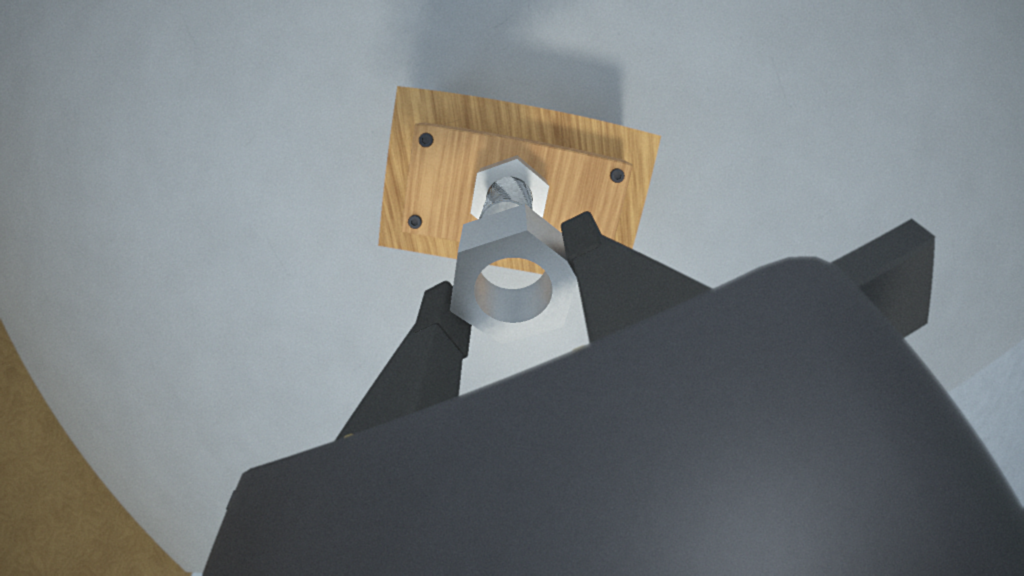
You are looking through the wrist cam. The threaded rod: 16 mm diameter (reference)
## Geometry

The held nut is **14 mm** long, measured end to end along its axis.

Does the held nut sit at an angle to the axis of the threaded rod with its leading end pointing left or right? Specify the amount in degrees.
2° left
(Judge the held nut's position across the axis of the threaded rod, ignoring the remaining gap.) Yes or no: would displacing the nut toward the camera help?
Yes
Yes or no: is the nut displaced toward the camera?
No
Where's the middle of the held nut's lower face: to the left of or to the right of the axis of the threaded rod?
right
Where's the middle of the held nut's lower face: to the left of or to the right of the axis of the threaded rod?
right
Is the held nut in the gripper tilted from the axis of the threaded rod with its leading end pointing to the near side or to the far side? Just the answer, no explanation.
near side
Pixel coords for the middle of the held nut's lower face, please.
[512, 259]
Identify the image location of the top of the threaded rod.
[506, 227]
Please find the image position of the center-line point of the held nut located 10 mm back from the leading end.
[513, 282]
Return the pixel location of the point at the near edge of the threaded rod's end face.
[508, 201]
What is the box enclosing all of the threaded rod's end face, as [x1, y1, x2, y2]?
[479, 201, 532, 252]
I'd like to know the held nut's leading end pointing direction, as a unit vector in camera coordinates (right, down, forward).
[-0.01, -0.55, 0.83]
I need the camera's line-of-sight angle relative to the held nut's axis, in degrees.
30
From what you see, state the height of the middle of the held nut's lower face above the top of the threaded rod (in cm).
1.8
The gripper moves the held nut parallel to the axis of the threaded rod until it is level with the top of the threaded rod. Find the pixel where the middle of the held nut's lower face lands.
[513, 238]
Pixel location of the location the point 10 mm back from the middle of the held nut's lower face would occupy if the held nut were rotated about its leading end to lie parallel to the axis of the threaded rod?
[512, 274]
